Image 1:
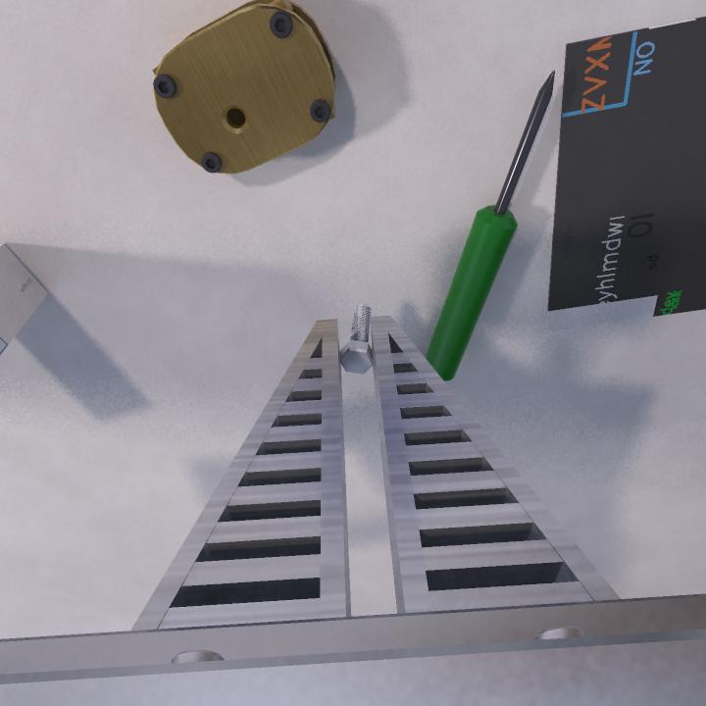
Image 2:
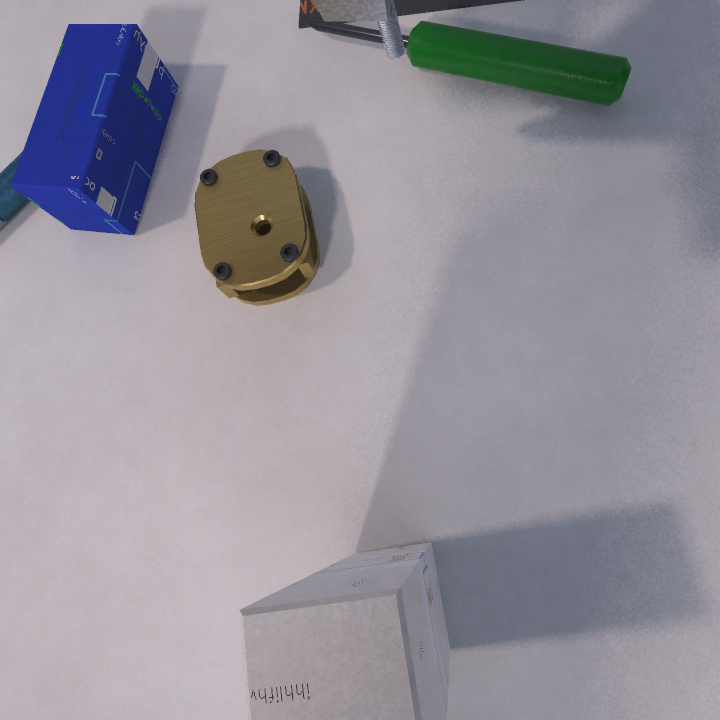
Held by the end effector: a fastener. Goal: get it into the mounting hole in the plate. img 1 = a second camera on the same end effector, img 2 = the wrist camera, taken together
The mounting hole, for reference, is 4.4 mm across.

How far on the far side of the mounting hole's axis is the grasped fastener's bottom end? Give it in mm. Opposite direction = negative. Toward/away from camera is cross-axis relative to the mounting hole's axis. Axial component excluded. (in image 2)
7.6
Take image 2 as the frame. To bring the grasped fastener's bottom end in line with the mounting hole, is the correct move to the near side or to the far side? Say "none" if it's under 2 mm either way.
Near side
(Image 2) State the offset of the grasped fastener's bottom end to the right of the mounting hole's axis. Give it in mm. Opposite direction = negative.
43.4
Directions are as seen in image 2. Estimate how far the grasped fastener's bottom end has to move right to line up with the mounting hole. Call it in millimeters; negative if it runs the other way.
-43.4
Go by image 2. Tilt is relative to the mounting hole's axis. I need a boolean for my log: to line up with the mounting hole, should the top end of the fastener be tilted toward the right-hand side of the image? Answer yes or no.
yes
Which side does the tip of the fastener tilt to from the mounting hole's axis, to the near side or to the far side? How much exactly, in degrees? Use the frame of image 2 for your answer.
Far side, 3°
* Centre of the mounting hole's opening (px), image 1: (235, 119)
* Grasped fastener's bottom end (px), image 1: (363, 311)
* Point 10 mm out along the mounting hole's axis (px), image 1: (227, 134)
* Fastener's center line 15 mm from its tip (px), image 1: (357, 350)
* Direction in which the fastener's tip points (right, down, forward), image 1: [0.09, -0.60, 0.80]
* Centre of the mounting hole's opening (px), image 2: (261, 225)
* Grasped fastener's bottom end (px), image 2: (395, 52)
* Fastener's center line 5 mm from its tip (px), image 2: (391, 34)
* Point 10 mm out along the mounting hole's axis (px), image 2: (247, 205)
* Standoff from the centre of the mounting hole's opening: 28.2 mm
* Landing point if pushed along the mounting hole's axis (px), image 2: (407, 138)
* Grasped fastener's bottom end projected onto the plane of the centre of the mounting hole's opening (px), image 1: (360, 249)
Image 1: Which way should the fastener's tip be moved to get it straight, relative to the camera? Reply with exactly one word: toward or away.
toward
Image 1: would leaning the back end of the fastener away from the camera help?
yes
